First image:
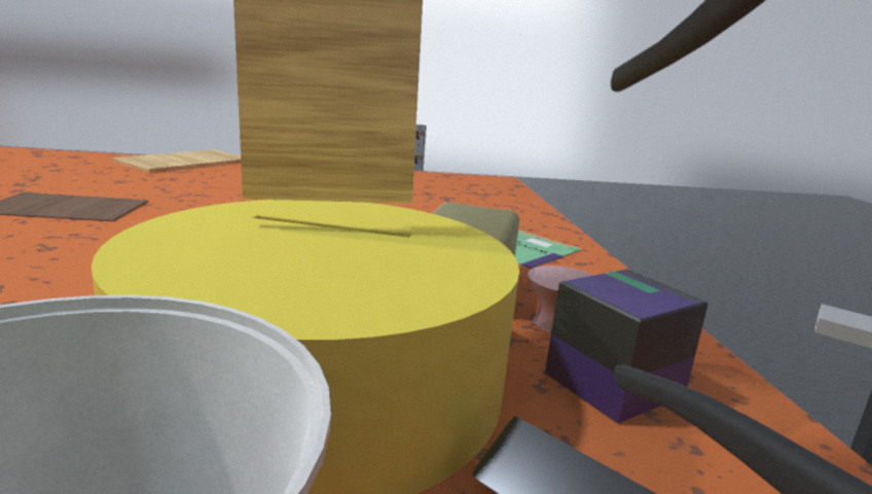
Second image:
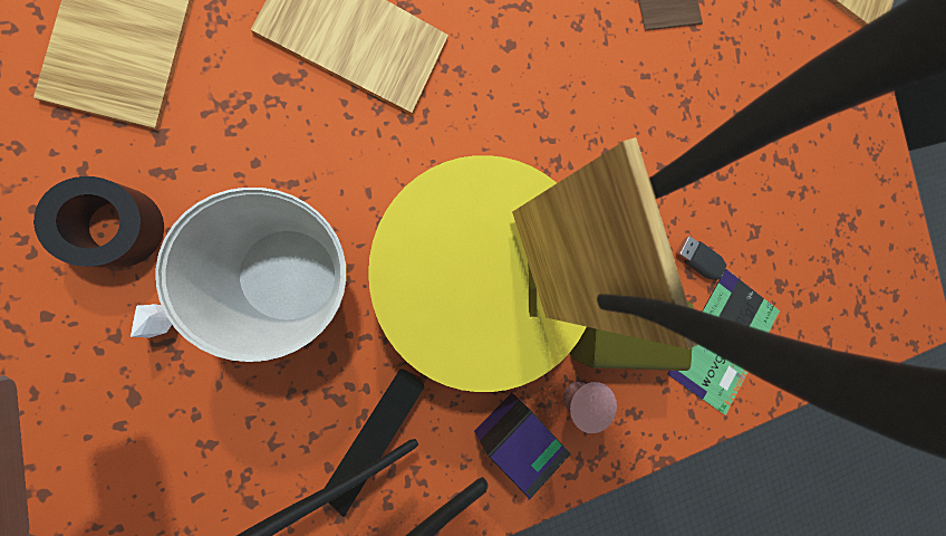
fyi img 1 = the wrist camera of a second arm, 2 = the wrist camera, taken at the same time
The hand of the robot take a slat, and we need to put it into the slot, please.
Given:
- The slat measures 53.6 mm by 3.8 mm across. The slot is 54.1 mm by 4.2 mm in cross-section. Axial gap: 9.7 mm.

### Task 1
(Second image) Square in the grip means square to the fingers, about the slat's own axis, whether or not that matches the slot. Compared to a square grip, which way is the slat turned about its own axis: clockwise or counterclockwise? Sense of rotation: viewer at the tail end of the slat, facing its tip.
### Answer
counterclockwise
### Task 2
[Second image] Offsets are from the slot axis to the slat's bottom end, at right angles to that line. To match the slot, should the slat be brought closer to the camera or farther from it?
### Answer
Farther
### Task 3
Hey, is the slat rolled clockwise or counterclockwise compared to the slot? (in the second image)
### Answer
counterclockwise
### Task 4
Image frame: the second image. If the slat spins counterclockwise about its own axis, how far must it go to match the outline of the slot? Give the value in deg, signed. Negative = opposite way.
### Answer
-17.5
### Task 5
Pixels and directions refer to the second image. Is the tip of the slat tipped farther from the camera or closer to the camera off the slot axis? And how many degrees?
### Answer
farther, 0.8°
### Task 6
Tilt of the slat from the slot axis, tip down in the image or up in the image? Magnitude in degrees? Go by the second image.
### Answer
down, 0.8°
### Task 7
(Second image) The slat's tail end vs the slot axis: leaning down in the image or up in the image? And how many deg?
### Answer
up, 0.8°
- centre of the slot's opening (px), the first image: (331, 225)
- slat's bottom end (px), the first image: (329, 200)
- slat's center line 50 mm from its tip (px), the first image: (330, 36)
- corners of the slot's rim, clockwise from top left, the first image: (253, 217), (258, 214), (411, 233), (409, 237)
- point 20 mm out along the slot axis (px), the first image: (333, 166)
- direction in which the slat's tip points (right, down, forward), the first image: [-0.07, 0.94, 0.32]
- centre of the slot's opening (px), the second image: (532, 263)
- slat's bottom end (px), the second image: (532, 263)
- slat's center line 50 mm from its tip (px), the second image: (579, 256)
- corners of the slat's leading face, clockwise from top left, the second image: (511, 211), (519, 209), (552, 315), (545, 317)
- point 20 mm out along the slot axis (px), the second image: (547, 262)
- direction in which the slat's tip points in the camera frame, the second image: [-0.19, 0.04, 0.98]
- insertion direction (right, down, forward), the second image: [-0.20, 0.03, 0.98]
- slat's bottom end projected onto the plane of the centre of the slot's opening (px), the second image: (525, 264)
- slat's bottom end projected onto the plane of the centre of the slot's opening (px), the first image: (328, 228)
